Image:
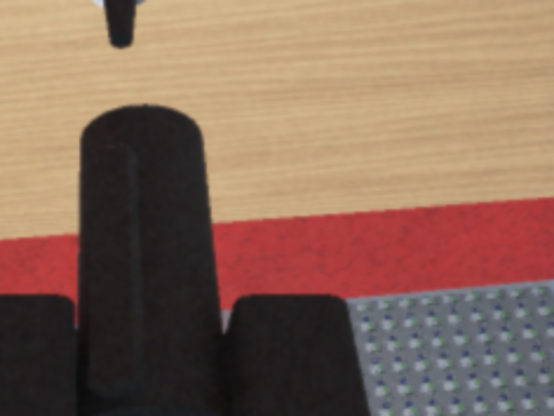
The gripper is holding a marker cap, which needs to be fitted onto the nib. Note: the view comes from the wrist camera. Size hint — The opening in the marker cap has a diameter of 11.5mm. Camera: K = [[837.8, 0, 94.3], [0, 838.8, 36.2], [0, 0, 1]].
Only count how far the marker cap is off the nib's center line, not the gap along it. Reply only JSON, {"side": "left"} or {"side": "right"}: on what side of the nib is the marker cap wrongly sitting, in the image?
{"side": "right"}

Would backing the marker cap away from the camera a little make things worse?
Yes

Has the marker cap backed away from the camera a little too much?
Yes

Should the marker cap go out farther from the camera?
No
